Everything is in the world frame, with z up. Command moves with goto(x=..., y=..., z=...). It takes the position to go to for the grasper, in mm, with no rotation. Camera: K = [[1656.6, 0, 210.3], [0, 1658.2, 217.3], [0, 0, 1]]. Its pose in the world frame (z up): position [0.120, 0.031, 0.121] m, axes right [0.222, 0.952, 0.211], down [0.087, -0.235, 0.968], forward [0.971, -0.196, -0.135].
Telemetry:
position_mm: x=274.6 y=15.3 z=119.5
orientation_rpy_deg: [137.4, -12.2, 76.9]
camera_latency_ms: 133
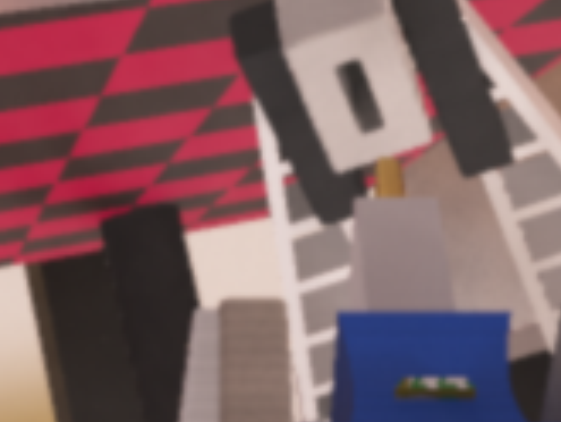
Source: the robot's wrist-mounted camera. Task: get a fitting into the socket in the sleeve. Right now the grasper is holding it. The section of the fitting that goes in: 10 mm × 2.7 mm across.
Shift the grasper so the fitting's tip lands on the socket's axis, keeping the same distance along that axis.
goto(x=271.9, y=15.0, z=117.1)
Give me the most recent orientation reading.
[137.4, -12.2, 76.9]
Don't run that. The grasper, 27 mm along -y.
goto(x=274.6, y=-11.7, z=119.5)
